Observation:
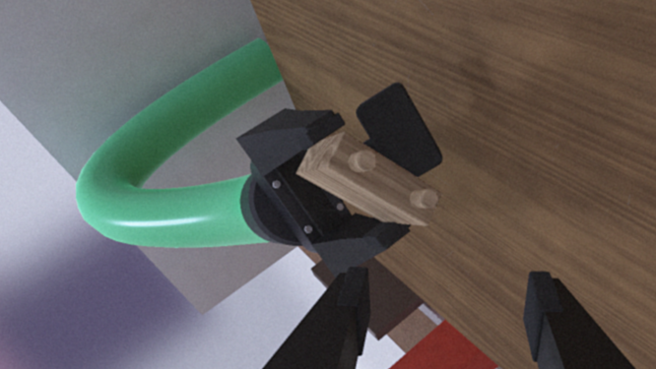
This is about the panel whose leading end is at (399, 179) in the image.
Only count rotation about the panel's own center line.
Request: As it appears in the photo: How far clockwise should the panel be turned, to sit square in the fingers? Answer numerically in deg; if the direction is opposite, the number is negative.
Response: 28.1
